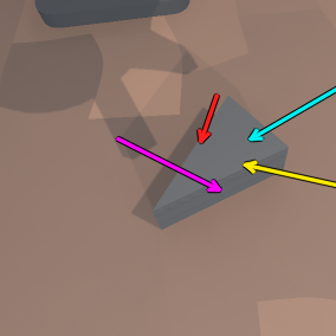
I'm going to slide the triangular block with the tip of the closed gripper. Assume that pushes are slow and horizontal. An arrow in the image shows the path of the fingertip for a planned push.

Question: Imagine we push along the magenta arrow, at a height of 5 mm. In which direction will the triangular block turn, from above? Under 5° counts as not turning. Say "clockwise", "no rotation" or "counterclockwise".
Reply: counterclockwise
